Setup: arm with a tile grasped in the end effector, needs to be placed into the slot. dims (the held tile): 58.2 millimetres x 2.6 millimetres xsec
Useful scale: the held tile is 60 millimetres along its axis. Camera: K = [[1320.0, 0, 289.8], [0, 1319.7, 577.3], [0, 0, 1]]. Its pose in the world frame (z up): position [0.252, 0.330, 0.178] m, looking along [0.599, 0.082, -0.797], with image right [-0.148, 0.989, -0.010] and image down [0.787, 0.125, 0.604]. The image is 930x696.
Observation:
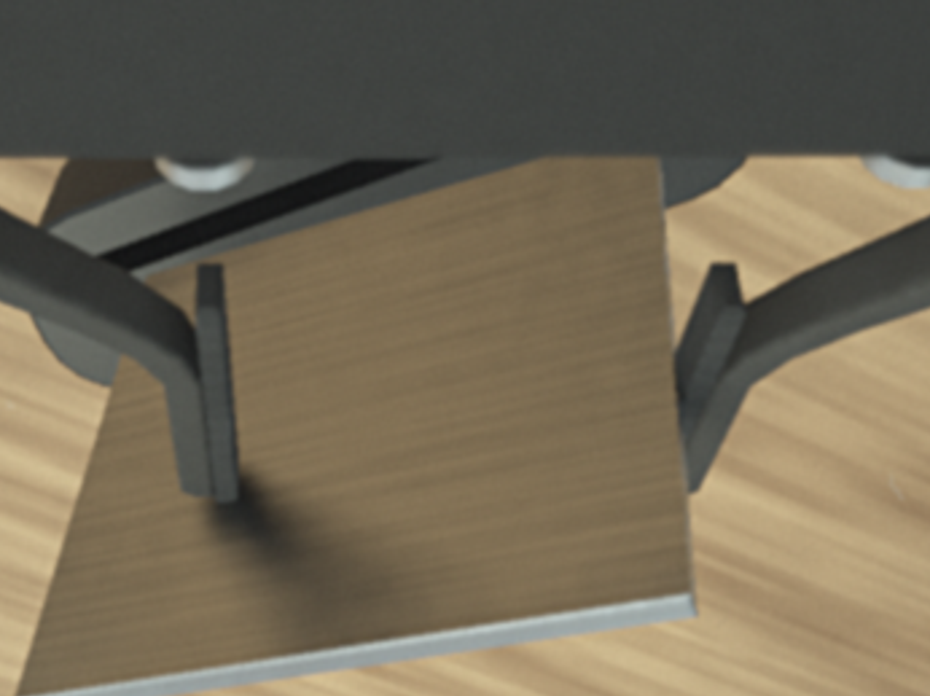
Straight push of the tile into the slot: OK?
No. Tilt the tile's tail end 8° right and 13° towards the camera, pivoting on its leading end. Roll it 2° clockwise, as seen from its tail end. Shift the tile 6.4 mm left and 1.1 mm away from the camera. Then push it straight in.

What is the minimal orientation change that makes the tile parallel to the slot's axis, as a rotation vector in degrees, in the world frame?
[-5, -15, 0]

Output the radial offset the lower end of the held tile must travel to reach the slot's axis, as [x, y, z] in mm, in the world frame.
[2.6, -5.9, 0.0]

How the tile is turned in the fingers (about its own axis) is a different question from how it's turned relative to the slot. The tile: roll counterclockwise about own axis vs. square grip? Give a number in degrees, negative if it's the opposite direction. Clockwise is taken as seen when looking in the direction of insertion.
+24

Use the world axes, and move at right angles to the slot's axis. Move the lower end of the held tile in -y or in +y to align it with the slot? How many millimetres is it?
-y, 5.9 mm
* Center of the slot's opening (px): (325, 185)
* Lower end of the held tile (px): (384, 215)
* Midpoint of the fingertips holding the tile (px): (436, 480)
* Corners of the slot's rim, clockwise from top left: (91, 256), (568, 78), (576, 108), (104, 281)
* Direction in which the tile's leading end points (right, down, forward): [0.13, -0.77, 0.63]
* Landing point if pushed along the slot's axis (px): (379, 171)
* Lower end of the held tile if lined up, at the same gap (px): (326, 230)
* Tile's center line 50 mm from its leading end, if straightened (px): (414, 461)
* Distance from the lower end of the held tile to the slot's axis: 6.5 mm
